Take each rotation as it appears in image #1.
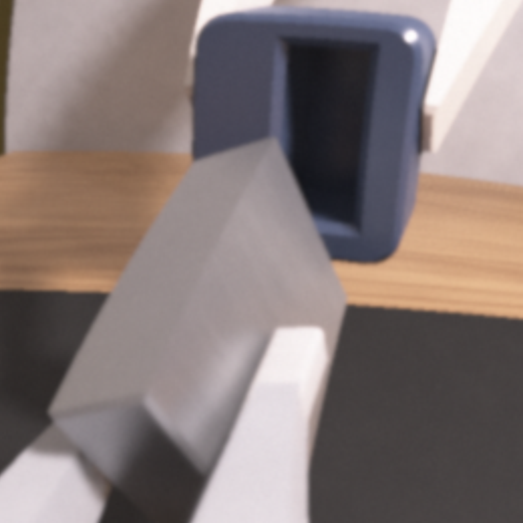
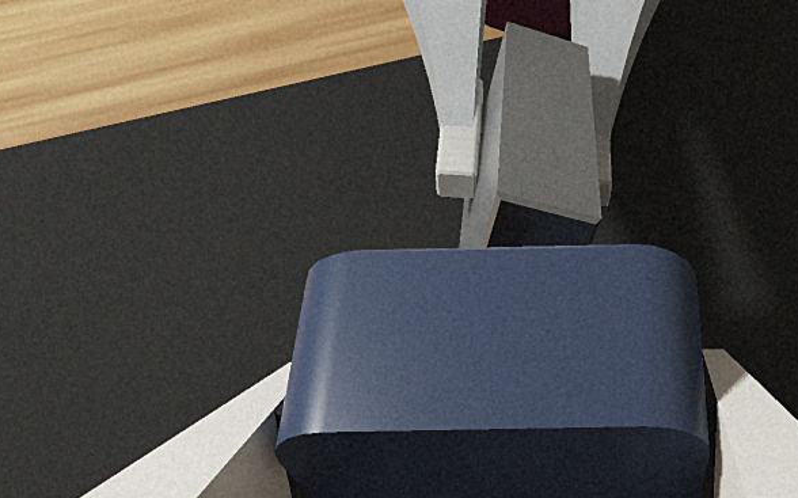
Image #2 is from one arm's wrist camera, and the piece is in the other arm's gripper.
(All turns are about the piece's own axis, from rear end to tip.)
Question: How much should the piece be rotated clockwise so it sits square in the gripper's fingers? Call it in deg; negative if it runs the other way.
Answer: 13

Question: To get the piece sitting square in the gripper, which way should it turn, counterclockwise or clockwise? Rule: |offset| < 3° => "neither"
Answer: clockwise

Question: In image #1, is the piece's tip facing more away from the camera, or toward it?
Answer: away
